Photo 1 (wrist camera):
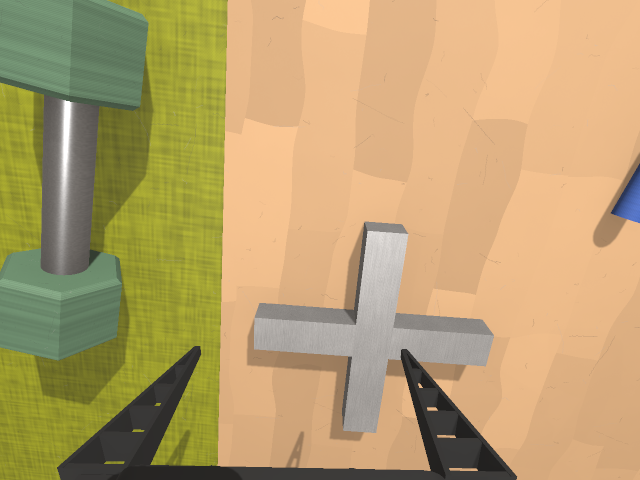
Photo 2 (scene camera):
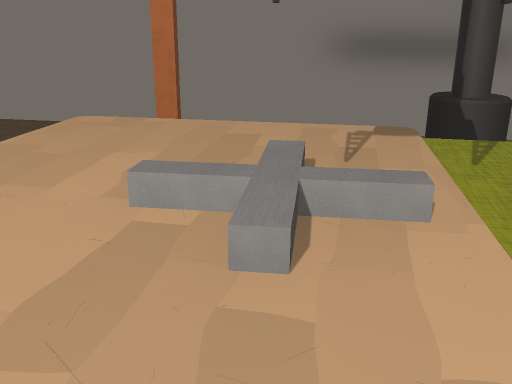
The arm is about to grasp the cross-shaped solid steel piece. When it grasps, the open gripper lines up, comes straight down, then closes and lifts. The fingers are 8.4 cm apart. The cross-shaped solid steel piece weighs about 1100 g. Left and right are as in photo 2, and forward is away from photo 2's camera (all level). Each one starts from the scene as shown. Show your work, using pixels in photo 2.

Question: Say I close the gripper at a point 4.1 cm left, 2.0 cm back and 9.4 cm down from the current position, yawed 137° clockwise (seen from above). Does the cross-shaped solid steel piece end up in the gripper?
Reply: Open fingertips: (191, 281) and (349, 225)
Their height above the table: 0.9 cm
Way in: clear.
The fingers overlap it by 1.1 cm from their tips.
They meet a corner or a slope.
That's too steep for friction to hold.
Answer: No.

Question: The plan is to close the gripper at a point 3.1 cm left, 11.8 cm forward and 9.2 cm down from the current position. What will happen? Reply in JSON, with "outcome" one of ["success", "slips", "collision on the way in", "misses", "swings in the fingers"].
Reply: Open fingertips: (222, 157) and (348, 160)
Their height above the table: 1.0 cm
Way in: clear.
The fingers overlap it by 1.0 cm from their tips.
Width at the pads: 2.4 cm
Once gripped, the pads press on it head-on.
Weight: about 1100 g
Center of mass: (276, 189), 6.4 cm horizontally from the middle of where it's gripped
That's more twist than the pads can resist.
Answer: {"outcome": "swings in the fingers"}
